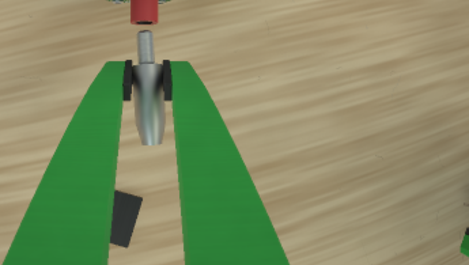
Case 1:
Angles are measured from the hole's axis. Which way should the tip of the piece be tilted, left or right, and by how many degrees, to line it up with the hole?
Right, 4 degrees
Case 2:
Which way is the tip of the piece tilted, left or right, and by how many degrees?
Left, 4 degrees
